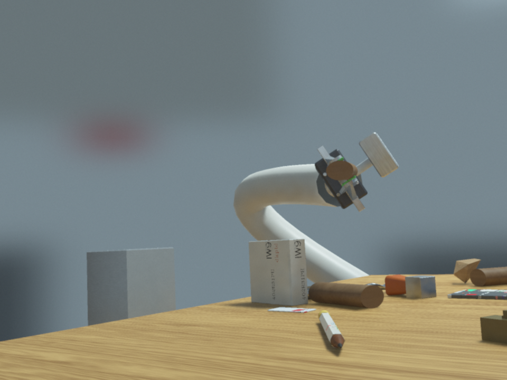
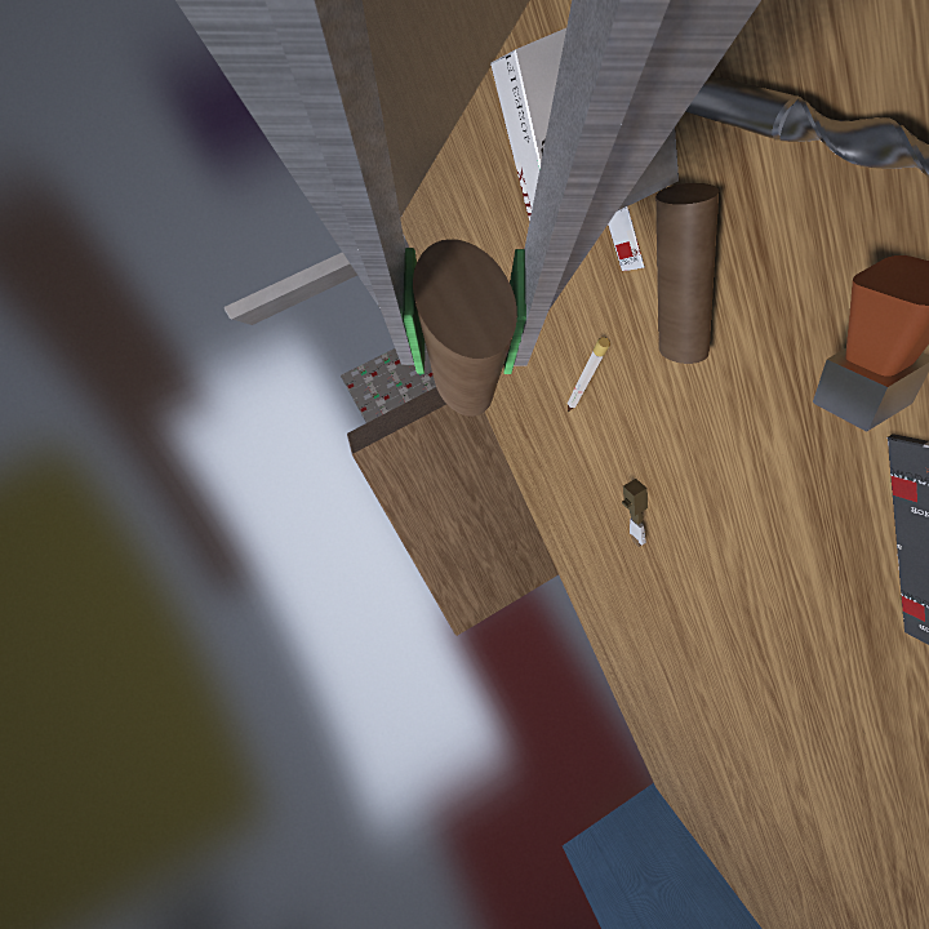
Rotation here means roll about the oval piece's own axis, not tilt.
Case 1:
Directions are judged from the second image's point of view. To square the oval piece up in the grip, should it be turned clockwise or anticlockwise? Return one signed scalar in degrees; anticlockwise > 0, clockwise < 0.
-29.5
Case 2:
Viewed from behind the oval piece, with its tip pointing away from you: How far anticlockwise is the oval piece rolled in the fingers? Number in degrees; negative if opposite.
29.5
